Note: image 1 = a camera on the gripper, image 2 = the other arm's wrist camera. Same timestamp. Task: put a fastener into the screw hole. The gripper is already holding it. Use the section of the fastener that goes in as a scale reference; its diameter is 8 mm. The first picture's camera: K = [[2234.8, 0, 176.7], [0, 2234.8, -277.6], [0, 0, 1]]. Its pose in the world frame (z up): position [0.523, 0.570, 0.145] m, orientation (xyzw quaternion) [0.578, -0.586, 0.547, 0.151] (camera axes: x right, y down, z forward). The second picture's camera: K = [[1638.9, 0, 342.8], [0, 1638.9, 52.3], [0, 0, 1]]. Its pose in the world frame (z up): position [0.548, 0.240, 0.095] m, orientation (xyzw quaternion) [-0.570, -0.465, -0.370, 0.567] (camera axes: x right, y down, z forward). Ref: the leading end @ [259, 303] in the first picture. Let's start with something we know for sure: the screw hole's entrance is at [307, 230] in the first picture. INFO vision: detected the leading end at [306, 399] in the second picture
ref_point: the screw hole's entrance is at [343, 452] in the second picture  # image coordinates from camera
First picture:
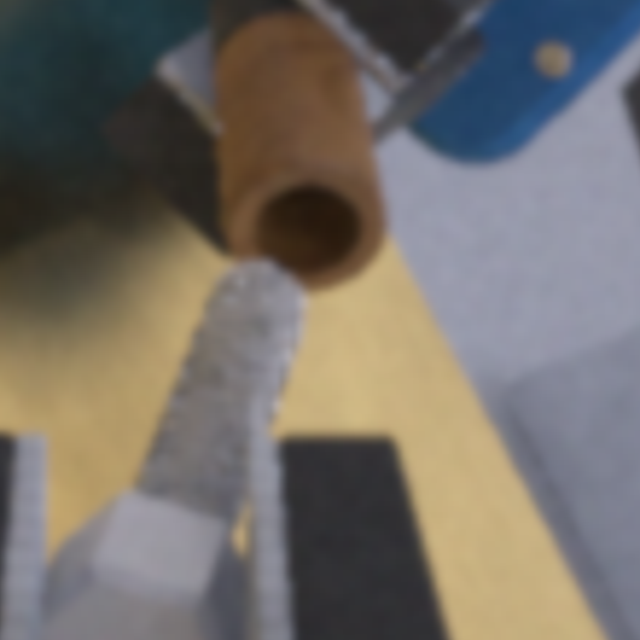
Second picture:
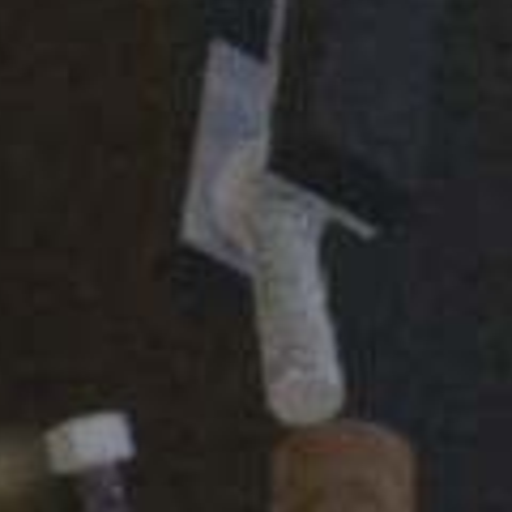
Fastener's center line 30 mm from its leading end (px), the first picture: [165, 564]
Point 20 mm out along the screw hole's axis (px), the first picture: [330, 395]
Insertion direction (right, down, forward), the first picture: [-0.03, -0.40, 0.92]
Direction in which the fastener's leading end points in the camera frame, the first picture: [0.24, -0.35, 0.91]
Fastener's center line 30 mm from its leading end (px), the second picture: [277, 220]
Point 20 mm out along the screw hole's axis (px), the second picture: [343, 285]
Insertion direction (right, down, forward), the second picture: [0.00, 0.73, -0.68]
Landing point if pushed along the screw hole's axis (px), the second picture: [305, 465]
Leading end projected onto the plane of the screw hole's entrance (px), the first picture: [253, 244]
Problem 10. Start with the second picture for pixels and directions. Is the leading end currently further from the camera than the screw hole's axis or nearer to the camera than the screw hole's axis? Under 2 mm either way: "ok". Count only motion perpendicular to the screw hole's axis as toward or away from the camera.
Further
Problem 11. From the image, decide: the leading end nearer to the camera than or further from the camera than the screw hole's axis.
Further
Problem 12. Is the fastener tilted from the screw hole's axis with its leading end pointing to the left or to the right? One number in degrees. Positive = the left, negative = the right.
-8
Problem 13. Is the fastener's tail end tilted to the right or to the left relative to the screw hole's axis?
Left
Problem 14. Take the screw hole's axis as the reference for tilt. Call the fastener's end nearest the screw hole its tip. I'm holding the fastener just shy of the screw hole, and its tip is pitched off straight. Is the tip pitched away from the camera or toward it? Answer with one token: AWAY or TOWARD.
TOWARD
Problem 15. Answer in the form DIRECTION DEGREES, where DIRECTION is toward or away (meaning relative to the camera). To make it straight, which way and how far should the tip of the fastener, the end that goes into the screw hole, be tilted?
away 14
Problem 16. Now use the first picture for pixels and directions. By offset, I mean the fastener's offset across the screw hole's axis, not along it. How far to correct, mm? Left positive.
-4.5 mm
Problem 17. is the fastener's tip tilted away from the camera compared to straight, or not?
yes
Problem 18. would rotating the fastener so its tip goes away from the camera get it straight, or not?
no
